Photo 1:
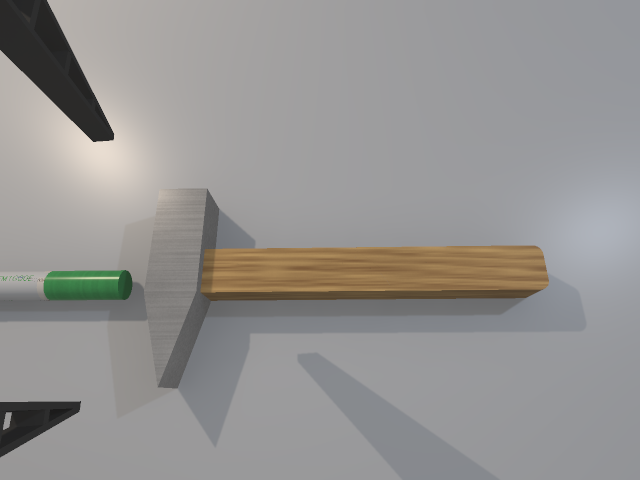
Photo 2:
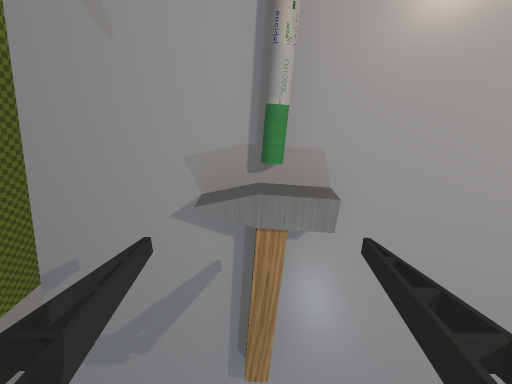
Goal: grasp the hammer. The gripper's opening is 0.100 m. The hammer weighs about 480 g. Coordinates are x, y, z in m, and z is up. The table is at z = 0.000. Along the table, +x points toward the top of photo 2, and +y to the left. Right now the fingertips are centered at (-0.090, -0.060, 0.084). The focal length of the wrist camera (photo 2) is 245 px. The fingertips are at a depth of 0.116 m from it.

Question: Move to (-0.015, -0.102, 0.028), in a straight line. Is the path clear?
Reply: Yes.

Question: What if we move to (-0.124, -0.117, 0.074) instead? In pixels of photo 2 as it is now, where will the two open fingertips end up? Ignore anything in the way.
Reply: (270, 287) and (449, 288)

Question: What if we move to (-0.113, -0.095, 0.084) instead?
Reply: (228, 283) and (425, 284)
